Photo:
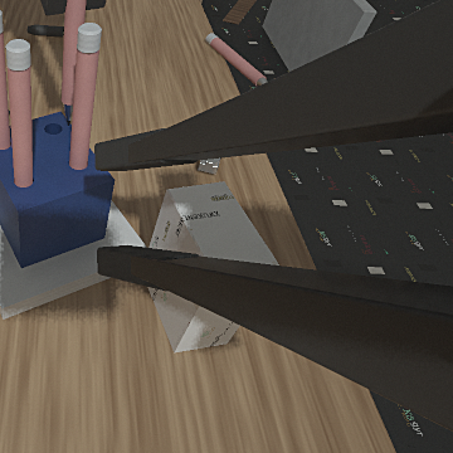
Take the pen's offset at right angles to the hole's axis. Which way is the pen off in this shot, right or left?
It's off to the right.
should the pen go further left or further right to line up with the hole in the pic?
further left
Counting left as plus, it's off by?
-8 mm
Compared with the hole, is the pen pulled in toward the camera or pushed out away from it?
Pushed out
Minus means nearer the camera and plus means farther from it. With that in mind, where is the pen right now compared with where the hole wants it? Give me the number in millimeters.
+3 mm
